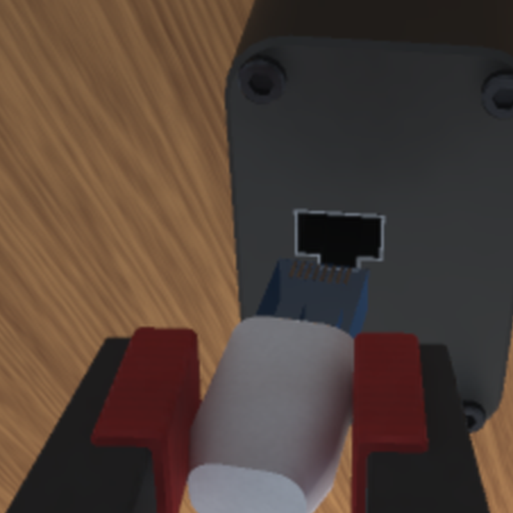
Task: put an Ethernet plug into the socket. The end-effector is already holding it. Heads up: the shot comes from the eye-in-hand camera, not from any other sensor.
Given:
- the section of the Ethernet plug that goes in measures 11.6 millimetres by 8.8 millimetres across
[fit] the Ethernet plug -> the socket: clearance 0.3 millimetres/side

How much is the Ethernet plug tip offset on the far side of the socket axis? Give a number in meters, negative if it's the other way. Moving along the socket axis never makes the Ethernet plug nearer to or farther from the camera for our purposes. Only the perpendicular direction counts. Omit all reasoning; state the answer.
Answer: -0.0051
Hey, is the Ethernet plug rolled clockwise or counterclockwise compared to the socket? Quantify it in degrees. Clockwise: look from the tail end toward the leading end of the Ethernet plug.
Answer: 0 deg
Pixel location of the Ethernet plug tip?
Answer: x=324, y=283
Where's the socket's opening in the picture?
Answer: x=339, y=235
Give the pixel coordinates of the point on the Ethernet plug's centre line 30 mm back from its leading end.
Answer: x=266, y=444
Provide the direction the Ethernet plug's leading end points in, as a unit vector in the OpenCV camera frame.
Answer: [0.18, -0.67, 0.72]
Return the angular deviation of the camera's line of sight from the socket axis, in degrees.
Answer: 35 deg
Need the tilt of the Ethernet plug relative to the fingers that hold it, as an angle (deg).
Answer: 17 deg
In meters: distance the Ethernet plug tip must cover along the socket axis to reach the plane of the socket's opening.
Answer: 0.0184 m
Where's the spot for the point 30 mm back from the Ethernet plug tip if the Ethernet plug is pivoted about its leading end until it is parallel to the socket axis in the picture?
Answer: x=294, y=448
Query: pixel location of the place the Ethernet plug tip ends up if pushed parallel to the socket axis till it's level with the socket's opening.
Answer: x=338, y=204
